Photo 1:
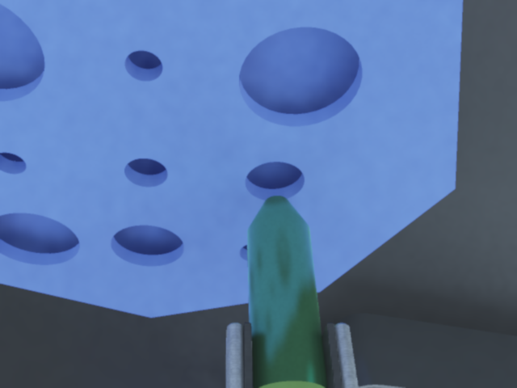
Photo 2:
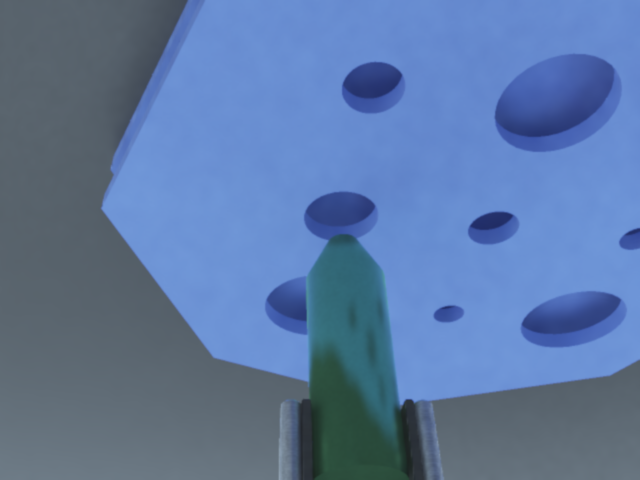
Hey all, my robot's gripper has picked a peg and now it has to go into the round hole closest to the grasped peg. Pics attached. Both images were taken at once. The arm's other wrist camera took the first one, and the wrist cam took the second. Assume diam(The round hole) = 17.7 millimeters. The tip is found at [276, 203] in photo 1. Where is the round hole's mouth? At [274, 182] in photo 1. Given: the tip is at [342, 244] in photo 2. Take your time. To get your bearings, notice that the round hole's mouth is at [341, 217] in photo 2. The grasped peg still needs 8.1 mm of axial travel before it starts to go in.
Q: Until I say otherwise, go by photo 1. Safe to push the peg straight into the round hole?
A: Yes. It's lined up and straight, so slide it straight in.
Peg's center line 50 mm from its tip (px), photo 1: [287, 373]
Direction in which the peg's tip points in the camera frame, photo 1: [-0.03, -0.77, 0.64]
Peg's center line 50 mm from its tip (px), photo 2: [358, 456]
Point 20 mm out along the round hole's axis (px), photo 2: [346, 286]
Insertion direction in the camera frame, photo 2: [-0.03, -0.77, 0.64]
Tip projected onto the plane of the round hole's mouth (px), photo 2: [340, 217]
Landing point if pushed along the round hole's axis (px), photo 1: [275, 182]

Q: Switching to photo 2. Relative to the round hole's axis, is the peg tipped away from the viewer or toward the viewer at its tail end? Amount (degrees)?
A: 0°
